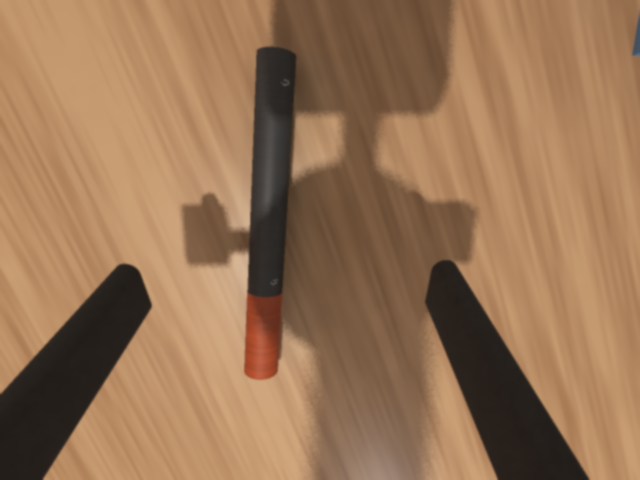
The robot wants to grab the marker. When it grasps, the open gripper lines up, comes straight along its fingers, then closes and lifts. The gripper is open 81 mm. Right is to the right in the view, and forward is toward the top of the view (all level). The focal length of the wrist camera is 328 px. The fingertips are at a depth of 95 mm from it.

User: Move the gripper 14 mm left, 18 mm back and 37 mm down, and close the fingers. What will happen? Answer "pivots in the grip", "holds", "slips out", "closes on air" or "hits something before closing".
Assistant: closes on air

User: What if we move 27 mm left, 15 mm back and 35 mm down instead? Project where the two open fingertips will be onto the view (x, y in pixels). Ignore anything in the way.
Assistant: [129, 294] and [329, 292]

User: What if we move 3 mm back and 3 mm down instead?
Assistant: [153, 292] and [423, 289]
